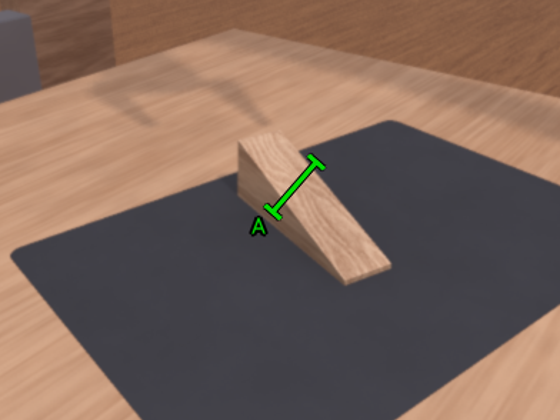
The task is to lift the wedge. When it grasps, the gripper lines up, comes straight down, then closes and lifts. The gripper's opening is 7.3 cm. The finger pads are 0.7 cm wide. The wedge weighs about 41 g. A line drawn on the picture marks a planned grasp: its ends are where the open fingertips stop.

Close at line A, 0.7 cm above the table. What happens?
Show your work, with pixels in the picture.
Open fingertips: (272, 211) and (316, 162)
Way in: a finger hits the wedge at (270, 182).
Answer: A finger hits the wedge on the way in.
